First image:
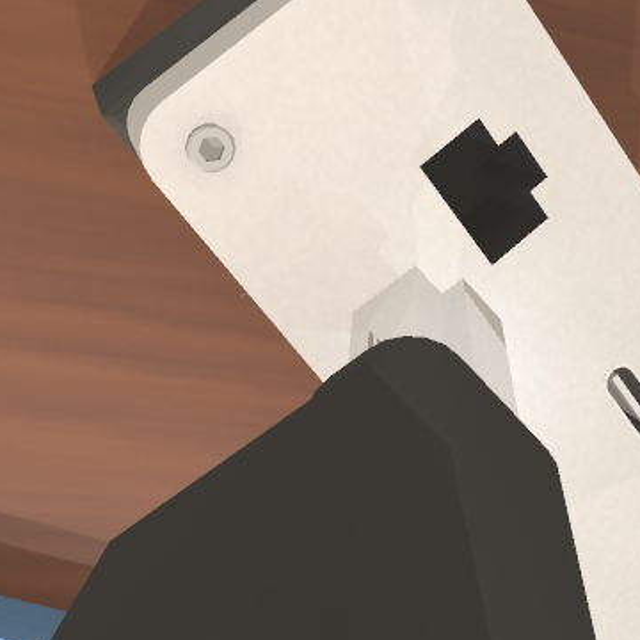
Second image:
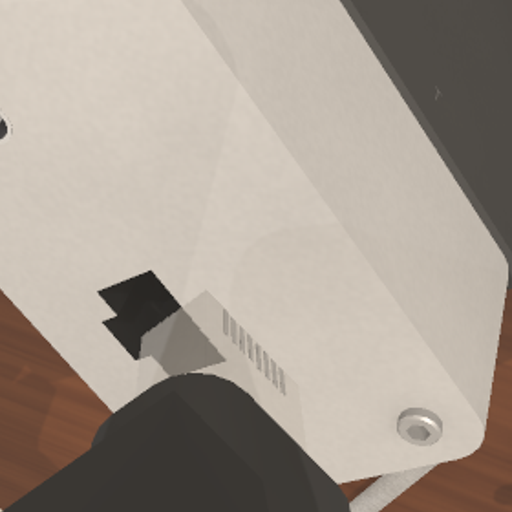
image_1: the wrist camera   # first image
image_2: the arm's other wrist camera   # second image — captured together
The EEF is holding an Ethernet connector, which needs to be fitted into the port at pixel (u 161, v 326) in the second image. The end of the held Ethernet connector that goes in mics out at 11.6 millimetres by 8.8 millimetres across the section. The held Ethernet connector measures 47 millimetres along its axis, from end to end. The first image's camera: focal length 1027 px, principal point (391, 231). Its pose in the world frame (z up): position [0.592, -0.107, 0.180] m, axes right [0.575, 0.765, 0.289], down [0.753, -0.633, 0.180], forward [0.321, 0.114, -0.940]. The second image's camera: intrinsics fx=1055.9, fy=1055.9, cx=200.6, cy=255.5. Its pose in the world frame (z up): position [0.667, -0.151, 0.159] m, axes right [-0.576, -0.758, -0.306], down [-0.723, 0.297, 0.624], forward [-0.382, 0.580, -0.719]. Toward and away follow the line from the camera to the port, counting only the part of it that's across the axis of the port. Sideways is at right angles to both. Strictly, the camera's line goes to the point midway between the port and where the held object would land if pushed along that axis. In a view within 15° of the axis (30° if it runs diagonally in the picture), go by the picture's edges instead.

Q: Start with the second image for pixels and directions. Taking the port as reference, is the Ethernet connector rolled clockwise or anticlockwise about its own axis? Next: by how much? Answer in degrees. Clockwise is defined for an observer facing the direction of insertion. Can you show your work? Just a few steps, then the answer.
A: Across its tip, its midline runs from (179, 389) to (264, 329)
Matched to the port, that would run from (176, 385) to (267, 333)
So it's rolled about 5° anticlockwise
=> anticlockwise, 5 deg
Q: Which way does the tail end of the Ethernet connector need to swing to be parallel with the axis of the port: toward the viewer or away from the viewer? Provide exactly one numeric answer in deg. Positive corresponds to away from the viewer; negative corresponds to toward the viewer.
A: 19
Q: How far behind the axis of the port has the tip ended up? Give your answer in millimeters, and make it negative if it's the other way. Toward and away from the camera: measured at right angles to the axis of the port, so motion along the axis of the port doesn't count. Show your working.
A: The second image: tip at (221, 359), port at (161, 326)
The first image: tip at (429, 335), port at (485, 192)
Let g be the gap along the axis, d the offset away from the second image's camera, and s the offset to the right in the second image
s ≈ 5.9 mm
In the second image it looks 0.3 mm out along the axis: 0.75 g + 0.66 d - 0.03 s = 0.3
In the first image it looks 12.6 mm across the axis (down is positive): -1.0 d + 0.07 s = 12.6
Solving: g = 11.4 mm, d = -12.2 mm
=> -12.2
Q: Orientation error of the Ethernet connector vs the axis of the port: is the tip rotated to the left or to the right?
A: left
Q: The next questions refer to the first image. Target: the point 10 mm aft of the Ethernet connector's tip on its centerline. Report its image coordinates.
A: (432, 404)
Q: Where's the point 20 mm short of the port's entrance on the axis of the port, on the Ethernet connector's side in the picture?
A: (585, 231)
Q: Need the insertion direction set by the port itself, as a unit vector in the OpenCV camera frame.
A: [-0.29, -0.18, 0.94]
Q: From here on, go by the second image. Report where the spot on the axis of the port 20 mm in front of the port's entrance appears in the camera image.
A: (80, 489)
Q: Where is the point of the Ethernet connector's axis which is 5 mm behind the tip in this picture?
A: (221, 395)
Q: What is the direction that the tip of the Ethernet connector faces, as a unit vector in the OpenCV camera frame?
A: [0.01, -0.46, 0.89]
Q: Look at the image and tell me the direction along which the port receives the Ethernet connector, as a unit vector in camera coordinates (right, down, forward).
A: [0.31, -0.62, 0.72]
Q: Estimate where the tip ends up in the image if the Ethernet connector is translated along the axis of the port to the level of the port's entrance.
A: (259, 269)
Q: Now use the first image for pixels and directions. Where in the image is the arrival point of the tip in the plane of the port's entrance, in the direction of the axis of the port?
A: (389, 301)
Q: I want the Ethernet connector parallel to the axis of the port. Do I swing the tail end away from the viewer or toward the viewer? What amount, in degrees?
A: away, 7 deg
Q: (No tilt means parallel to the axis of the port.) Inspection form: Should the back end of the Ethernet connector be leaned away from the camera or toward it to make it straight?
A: The back end should be leaned 7° away from the camera.
